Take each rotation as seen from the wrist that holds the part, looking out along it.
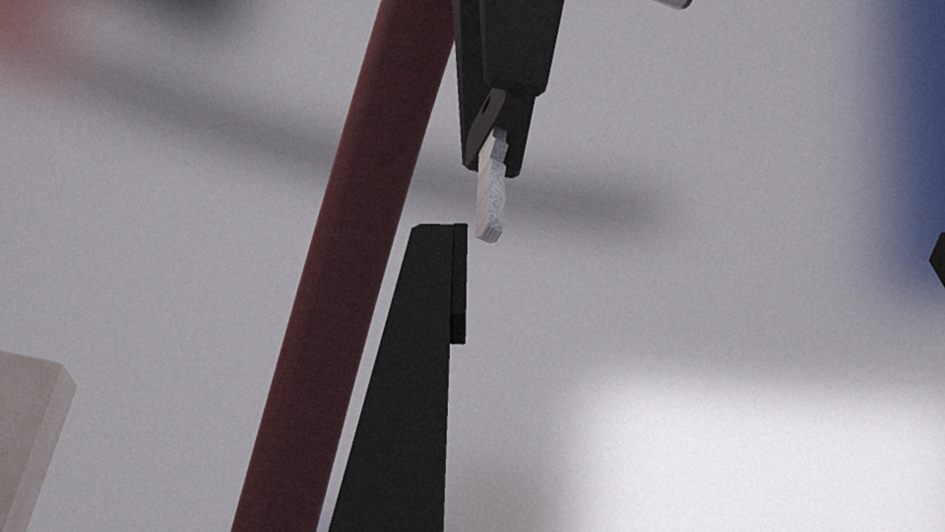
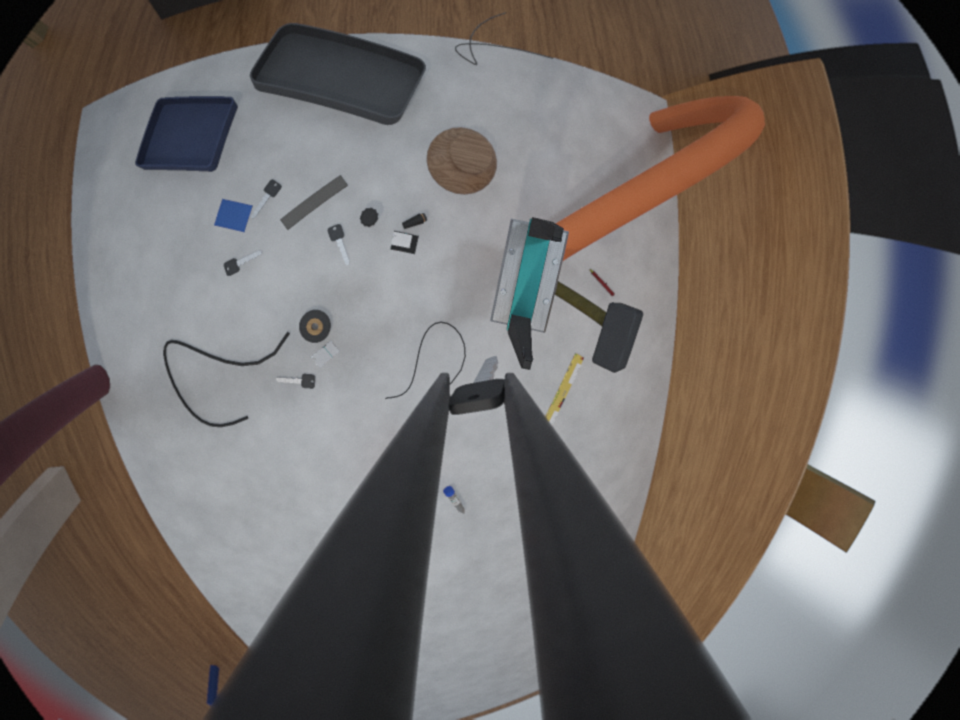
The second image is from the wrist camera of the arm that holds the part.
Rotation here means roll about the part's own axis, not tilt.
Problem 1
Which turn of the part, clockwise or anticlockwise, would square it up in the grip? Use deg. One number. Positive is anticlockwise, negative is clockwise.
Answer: -14

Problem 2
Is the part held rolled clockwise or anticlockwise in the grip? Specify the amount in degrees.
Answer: 14 degrees anticlockwise
